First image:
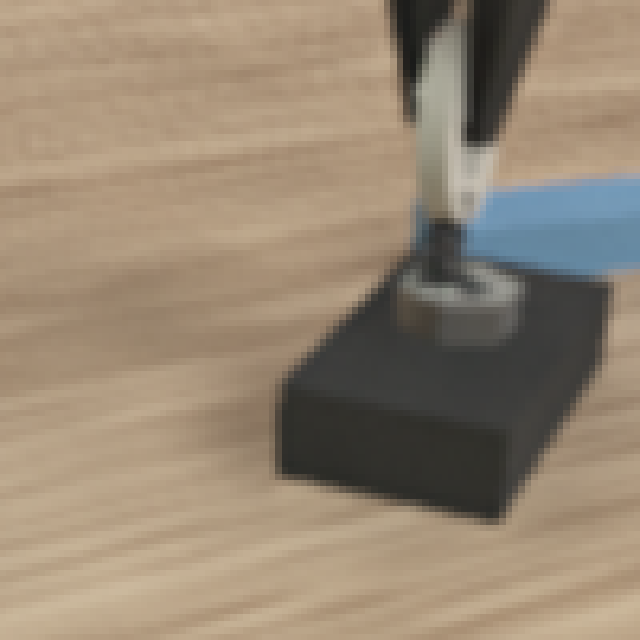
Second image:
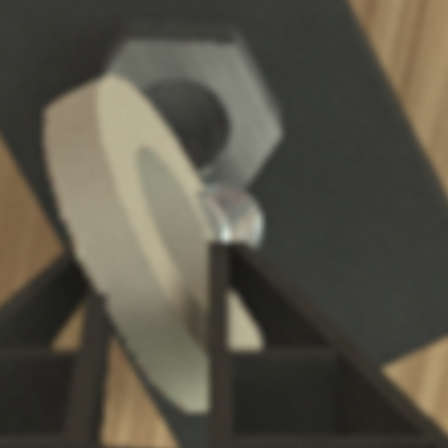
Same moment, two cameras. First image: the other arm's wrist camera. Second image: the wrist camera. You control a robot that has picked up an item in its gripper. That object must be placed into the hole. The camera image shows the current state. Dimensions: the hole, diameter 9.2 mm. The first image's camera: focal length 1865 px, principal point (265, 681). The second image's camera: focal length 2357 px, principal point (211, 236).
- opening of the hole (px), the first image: (460, 284)
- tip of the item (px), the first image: (438, 293)
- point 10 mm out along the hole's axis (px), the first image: (467, 218)
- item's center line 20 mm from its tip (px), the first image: (456, 149)
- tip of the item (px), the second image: (219, 227)
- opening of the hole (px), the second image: (177, 129)
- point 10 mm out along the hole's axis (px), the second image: (176, 165)
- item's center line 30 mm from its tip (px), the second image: (135, 248)
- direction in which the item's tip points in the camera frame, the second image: [0.22, -0.06, 0.97]
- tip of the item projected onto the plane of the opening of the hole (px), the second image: (219, 220)
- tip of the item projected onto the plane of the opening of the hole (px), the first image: (437, 305)
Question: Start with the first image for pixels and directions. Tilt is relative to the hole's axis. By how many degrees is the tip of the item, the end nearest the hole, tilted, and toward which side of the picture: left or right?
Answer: 2° to the left
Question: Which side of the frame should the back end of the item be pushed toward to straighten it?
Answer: Left
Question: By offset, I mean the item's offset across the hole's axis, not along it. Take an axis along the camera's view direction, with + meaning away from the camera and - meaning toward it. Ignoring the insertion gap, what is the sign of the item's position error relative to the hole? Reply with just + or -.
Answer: -
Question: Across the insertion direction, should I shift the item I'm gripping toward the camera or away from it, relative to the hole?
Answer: I should shift it away from the camera.
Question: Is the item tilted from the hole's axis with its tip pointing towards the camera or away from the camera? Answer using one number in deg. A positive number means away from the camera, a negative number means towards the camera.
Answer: -21
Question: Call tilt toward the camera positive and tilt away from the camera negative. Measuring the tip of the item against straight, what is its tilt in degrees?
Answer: +21°
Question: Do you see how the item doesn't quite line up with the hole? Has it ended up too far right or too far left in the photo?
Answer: It's ended up too far left.
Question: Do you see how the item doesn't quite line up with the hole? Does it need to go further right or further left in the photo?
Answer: It needs to go further right.
